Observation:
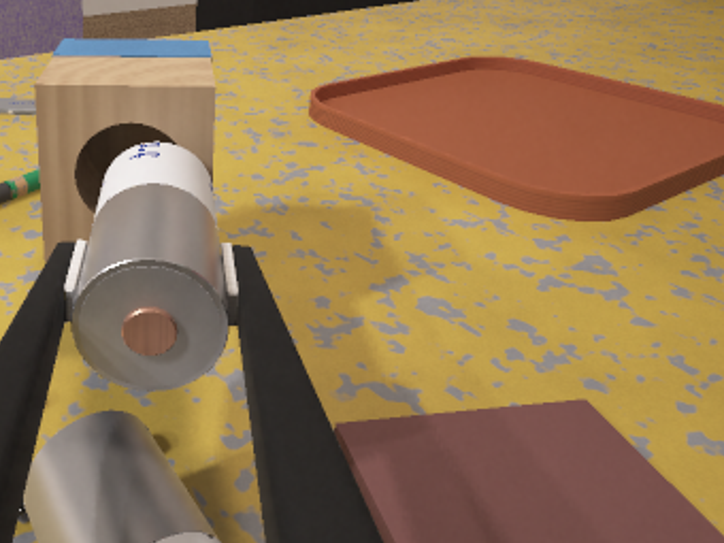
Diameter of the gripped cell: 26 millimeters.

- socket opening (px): (131, 176)
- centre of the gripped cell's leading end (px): (157, 192)
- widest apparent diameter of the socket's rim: 114 px
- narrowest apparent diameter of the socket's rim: 103 px
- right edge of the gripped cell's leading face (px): (212, 198)
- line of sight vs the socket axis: 25.0 degrees
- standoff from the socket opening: 1 mm
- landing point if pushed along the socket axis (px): (157, 190)
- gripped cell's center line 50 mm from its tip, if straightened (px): (149, 328)
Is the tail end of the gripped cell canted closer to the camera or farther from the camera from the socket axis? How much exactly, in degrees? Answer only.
0.0 degrees
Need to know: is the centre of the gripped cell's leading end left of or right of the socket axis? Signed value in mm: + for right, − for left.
6
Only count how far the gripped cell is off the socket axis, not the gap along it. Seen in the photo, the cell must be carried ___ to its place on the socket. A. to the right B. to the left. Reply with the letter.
B
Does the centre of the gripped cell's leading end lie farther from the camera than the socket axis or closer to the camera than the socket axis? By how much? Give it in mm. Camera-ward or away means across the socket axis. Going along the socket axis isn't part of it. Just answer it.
farther, 3 mm
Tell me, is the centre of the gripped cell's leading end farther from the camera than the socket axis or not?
yes
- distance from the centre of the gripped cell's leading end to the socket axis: 7 mm
